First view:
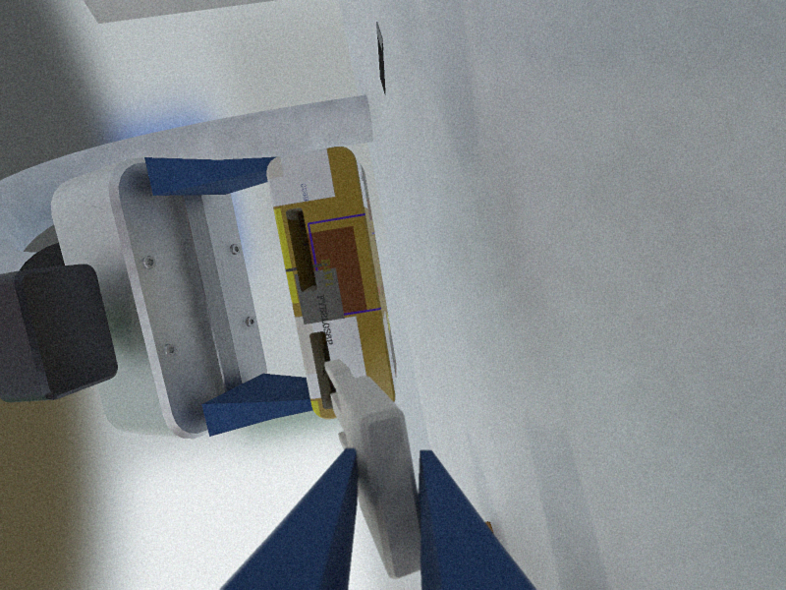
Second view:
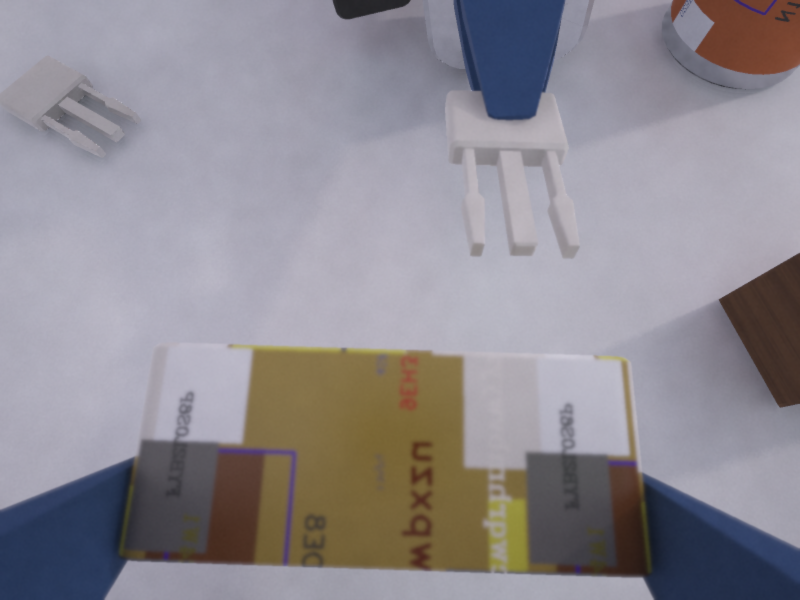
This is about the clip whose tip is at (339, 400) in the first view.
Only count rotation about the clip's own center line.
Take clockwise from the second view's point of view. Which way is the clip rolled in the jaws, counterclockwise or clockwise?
clockwise
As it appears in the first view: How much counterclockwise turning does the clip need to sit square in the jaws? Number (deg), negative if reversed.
-11.2
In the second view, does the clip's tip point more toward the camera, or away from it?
toward
